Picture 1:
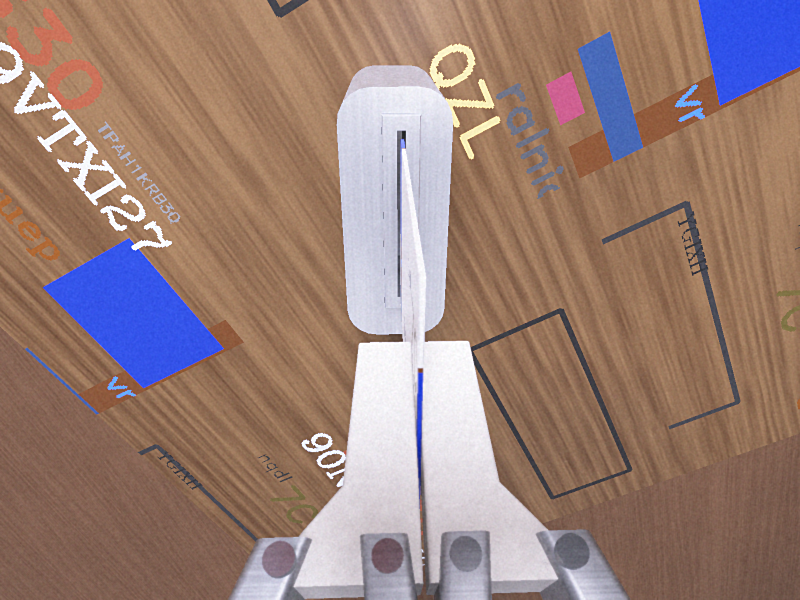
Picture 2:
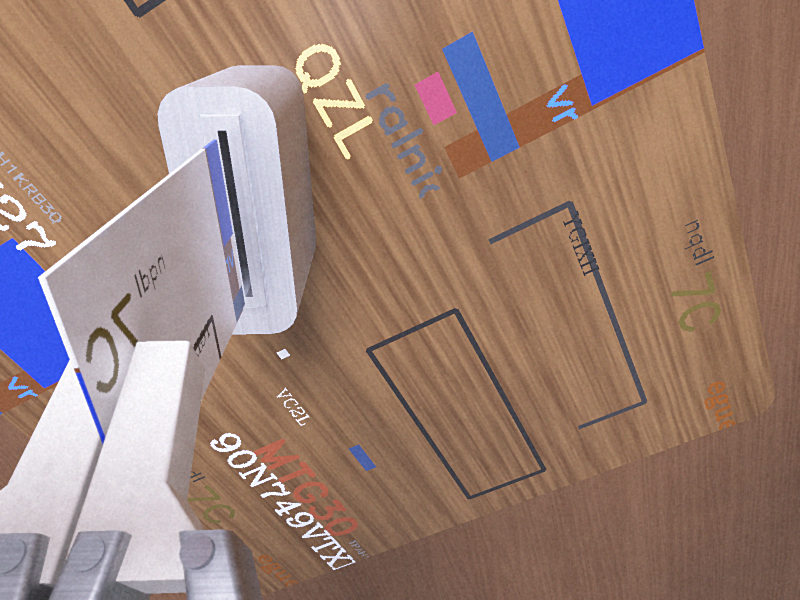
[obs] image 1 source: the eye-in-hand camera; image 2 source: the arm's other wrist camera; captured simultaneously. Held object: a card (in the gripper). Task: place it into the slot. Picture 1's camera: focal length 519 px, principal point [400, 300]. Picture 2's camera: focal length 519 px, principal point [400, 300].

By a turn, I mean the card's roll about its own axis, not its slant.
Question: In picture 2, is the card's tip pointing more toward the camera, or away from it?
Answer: Away
